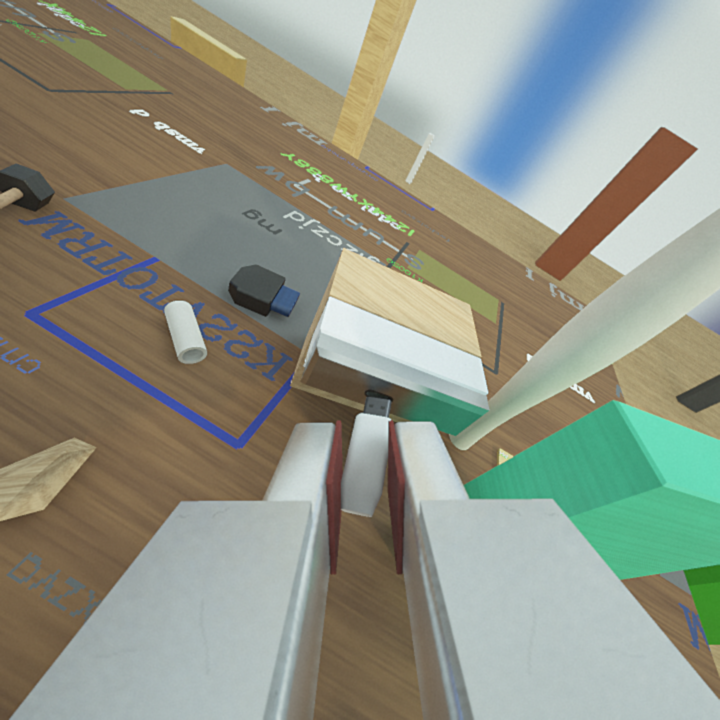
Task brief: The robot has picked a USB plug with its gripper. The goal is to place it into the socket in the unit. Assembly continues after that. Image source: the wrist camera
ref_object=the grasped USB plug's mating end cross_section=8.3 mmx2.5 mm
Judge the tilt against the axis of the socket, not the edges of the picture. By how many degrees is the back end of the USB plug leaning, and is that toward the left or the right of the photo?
5.7°, toward the left.
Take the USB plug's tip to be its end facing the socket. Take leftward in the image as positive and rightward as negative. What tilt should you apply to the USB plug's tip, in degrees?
5.7°
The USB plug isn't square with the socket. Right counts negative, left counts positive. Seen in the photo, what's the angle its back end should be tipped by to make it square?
-5.7°
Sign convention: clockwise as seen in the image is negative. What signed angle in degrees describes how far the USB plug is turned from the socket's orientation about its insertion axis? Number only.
24.5
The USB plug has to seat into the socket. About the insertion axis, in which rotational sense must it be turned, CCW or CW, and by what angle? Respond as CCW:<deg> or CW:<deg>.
CW:24.5
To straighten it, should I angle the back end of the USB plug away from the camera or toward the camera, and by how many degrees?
Toward the camera, 8.8 degrees
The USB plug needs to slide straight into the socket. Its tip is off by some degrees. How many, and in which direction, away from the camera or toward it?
8.8 degrees, toward the camera.
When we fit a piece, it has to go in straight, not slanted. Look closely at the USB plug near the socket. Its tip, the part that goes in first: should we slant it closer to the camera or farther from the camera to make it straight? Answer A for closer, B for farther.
B
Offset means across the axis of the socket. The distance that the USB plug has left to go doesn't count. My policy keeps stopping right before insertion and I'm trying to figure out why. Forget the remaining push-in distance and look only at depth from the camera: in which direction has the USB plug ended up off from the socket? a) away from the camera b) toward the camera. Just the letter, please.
b
